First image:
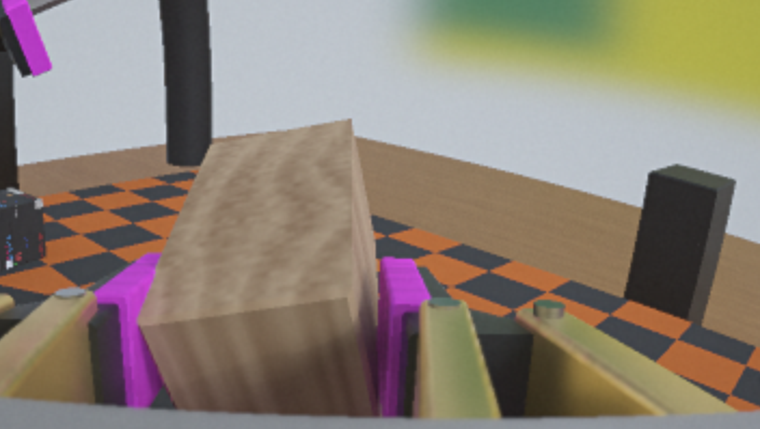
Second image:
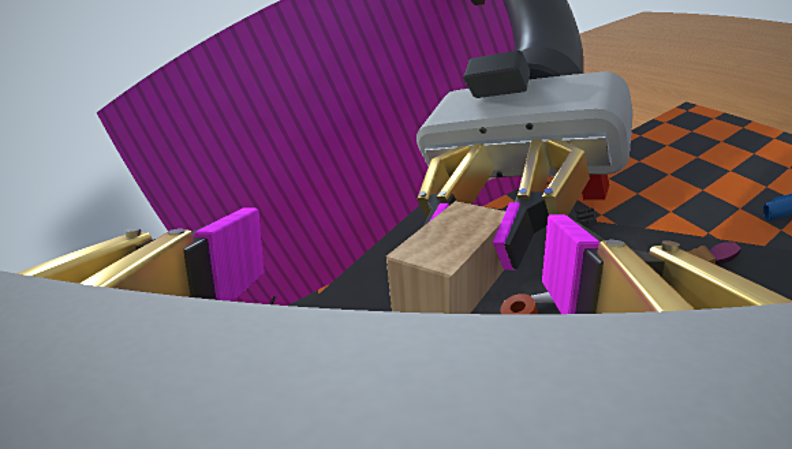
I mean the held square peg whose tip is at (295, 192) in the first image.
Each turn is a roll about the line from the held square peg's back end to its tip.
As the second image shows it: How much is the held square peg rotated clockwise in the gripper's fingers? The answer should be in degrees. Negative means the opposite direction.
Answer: 12
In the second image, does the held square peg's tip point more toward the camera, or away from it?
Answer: Toward
